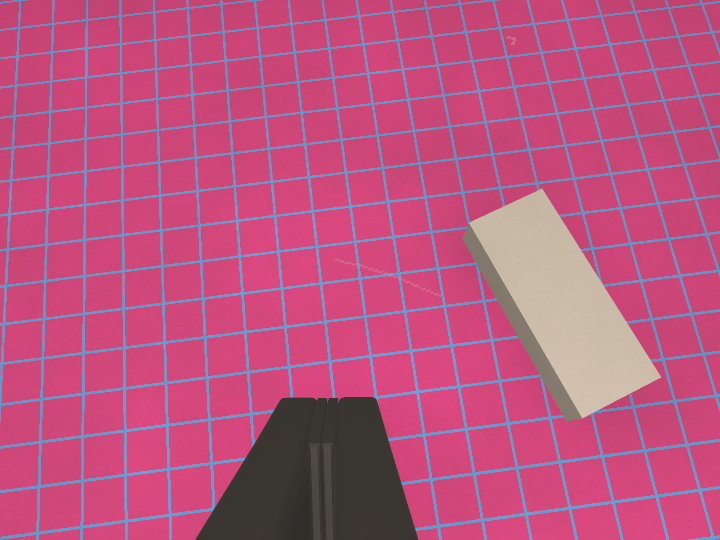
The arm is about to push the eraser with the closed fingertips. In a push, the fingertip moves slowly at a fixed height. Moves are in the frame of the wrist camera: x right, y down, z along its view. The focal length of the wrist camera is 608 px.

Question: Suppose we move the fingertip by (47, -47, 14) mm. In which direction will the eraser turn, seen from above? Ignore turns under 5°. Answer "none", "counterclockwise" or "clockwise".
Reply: clockwise

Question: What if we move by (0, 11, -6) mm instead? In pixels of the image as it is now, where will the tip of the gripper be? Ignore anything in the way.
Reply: (329, 502)

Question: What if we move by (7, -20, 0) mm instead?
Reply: (359, 361)

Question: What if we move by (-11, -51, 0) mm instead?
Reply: (282, 227)
